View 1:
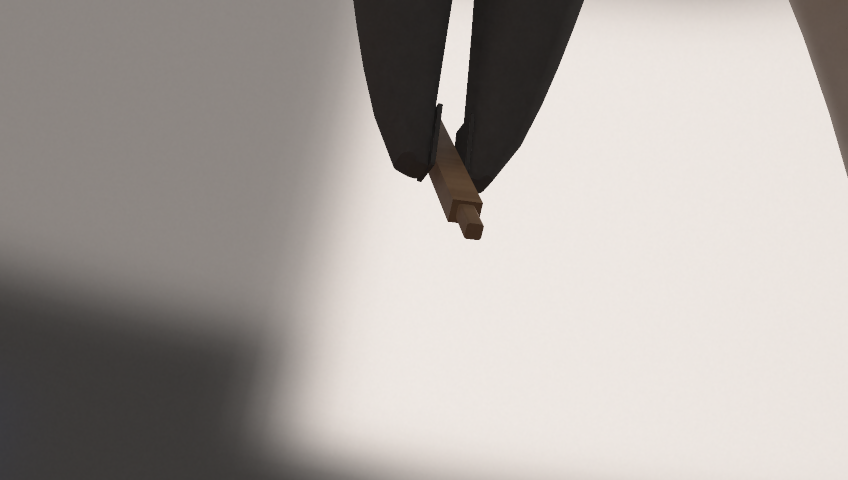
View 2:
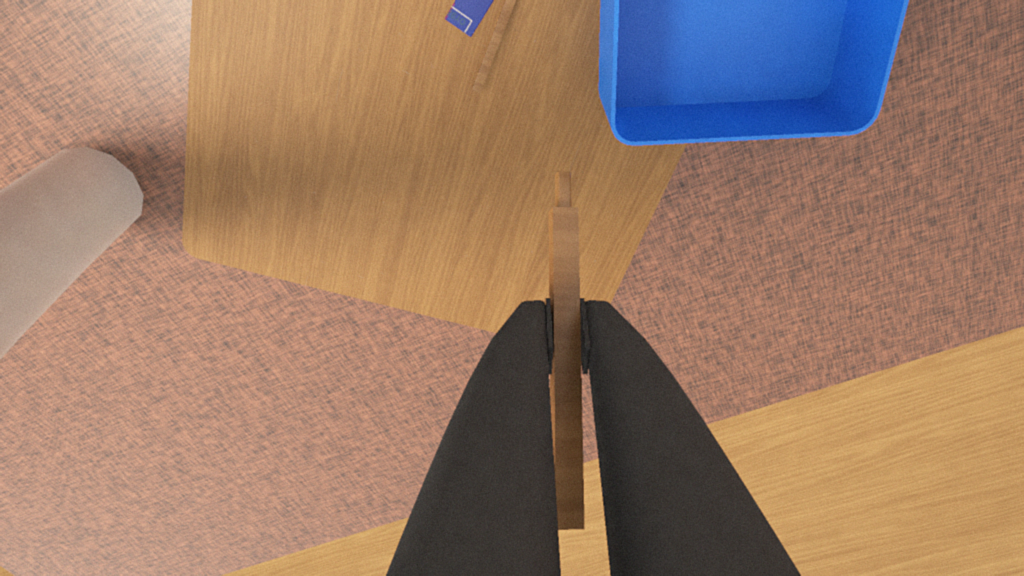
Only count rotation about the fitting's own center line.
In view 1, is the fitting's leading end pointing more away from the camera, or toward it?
toward

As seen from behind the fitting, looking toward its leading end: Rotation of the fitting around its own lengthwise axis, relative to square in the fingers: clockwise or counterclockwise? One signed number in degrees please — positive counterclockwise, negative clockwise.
-9

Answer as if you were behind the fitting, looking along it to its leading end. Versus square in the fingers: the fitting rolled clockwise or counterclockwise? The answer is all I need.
clockwise
